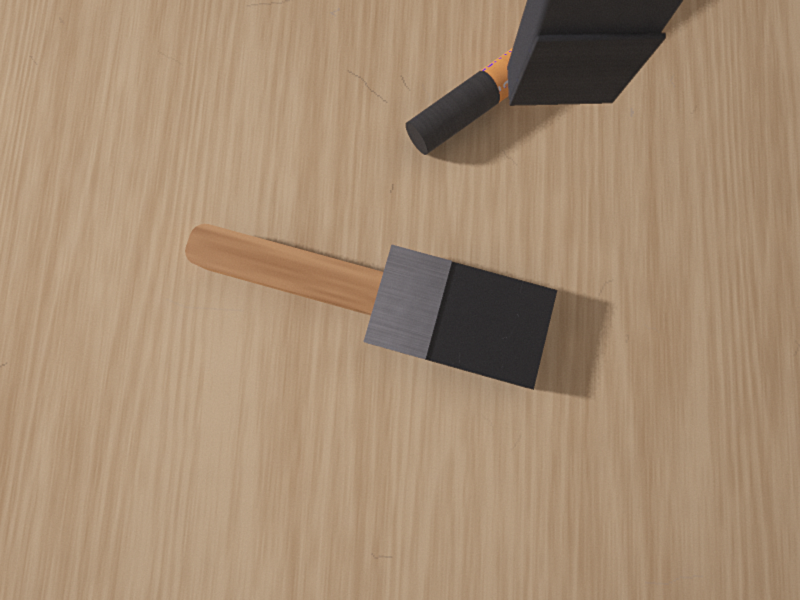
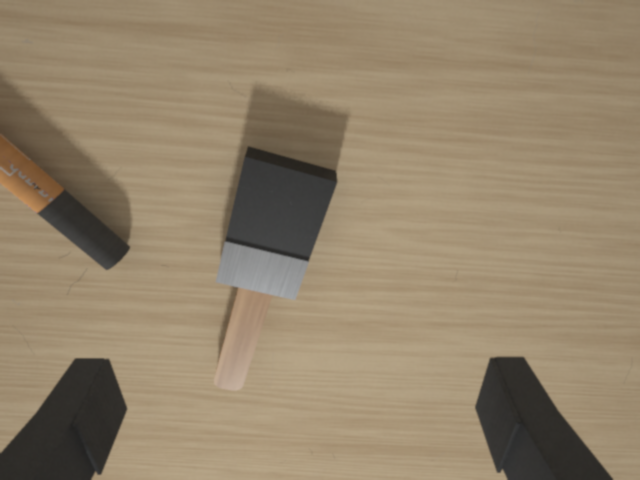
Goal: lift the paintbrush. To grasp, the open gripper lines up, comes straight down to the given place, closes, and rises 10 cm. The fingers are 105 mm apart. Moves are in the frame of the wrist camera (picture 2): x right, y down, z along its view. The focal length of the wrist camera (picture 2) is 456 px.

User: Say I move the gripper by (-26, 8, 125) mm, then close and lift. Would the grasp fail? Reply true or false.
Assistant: false

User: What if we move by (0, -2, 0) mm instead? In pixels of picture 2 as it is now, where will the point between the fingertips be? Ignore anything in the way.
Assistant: (301, 376)

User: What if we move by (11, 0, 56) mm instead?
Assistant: (334, 340)

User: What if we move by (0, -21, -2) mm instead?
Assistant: (300, 312)

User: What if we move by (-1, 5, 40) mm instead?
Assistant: (302, 364)

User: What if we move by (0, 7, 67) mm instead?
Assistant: (307, 350)

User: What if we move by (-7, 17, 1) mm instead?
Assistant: (277, 440)

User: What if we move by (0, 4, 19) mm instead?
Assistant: (303, 379)

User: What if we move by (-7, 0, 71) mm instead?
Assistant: (291, 333)
